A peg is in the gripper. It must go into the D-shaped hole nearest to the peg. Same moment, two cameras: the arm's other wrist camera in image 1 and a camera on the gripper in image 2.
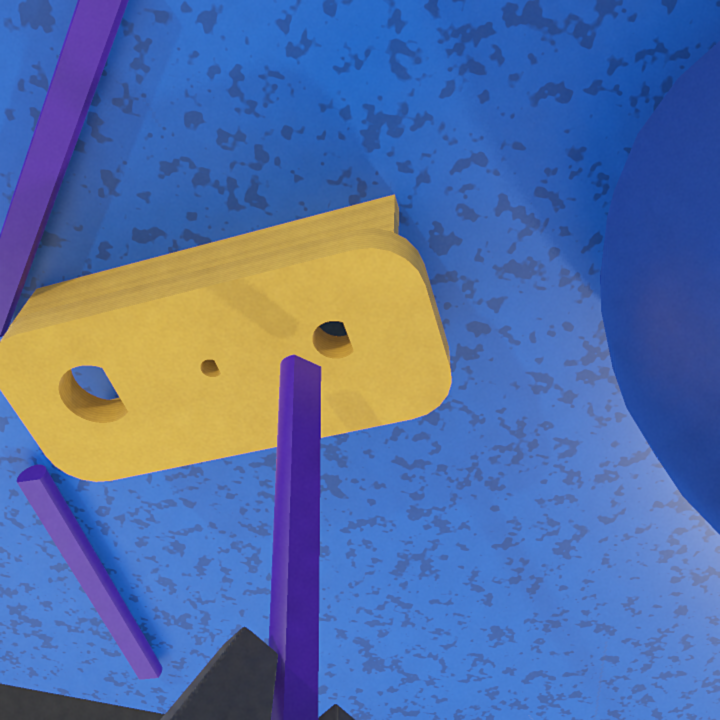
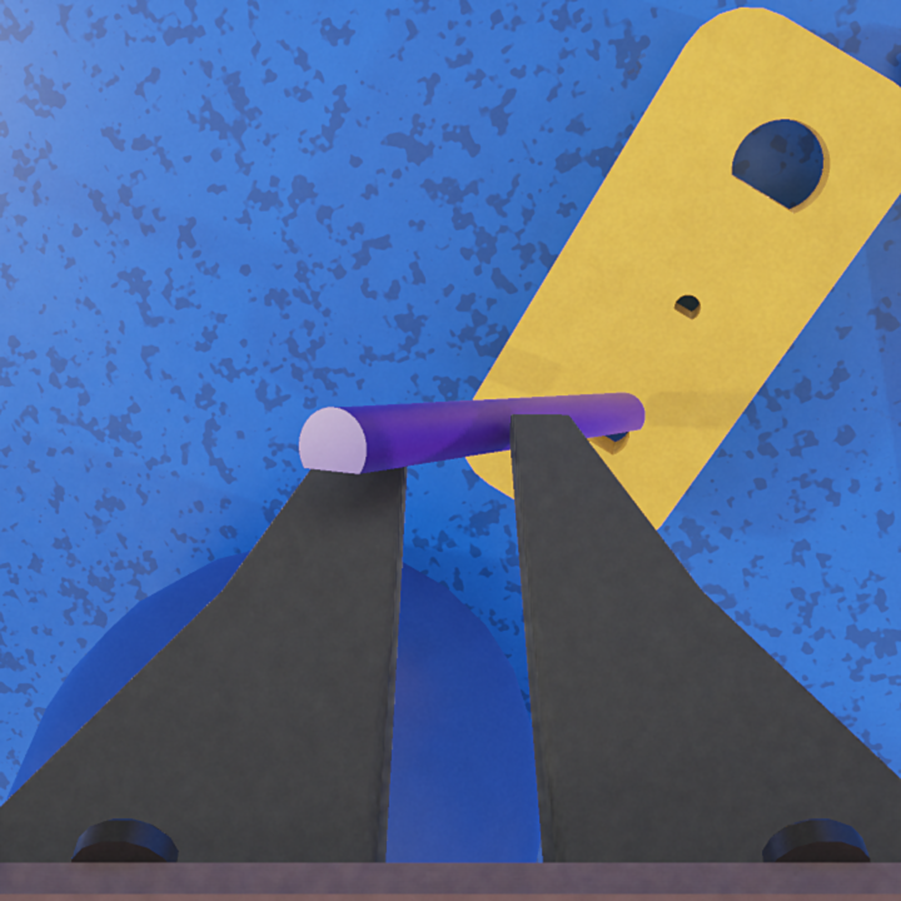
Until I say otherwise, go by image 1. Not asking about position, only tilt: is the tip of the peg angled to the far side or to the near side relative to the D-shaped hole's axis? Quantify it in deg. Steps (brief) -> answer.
If it were straight, the peg would be seen about 37° from end-on
It's seen about 56° from end-on
Its back end leans 56 - 37 = 19° to the far side, so its tip points to the near side
Answer: 19° to the near side

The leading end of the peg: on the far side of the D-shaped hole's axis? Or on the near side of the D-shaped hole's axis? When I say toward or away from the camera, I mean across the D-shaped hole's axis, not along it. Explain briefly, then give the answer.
Image 1: tip at (300, 365), D-shaped hole at (335, 339)
Image 2: tip at (623, 415), D-shaped hole at (604, 432)
Let g be the gap along the axis, d the offset away from image 1's camera, and s the offset to the right in image 1
s ≈ -5.3 mm
In image 1 it looks 5.1 mm out along the axis: 0.57 g + 0.82 d + 0.03 s = 5.1
In image 2 it looks -3.2 mm out along the axis: 0.29 g - 0.68 d + 0.67 s = -3.2
Solving: g = 6.2 mm, d = 2.1 mm
Answer: Far side

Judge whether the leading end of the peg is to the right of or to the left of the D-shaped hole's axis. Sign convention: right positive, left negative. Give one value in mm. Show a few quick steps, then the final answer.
Tip at (300, 365), D-shaped hole at (335, 339)
Gap along the axis ≈ 6.1 mm
Pushed straight in, it lands at (304, 345)
Its miss has a component of 29.5 px left
Scale that way ≈ 5.62 px/mm
Offset = 29.5 / 5.62 = 5.2 mm
Answer: -5.2

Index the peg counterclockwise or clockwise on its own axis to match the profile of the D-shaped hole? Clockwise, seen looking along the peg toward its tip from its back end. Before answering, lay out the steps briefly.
Across its tip, its midline runs from (284, 358) to (316, 372)
Matched to the D-shaped hole, that would run from (293, 354) to (307, 376)
So it's rolled about 32° counterclockwise
Answer: Clockwise
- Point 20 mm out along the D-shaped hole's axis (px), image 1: (326, 411)
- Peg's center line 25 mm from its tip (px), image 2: (562, 422)
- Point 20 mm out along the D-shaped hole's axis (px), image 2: (595, 472)
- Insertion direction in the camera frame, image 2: [0.20, -0.30, 0.93]
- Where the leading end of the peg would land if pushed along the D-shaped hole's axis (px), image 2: (624, 405)

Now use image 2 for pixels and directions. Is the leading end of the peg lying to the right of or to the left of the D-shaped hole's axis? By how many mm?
2.3 mm right
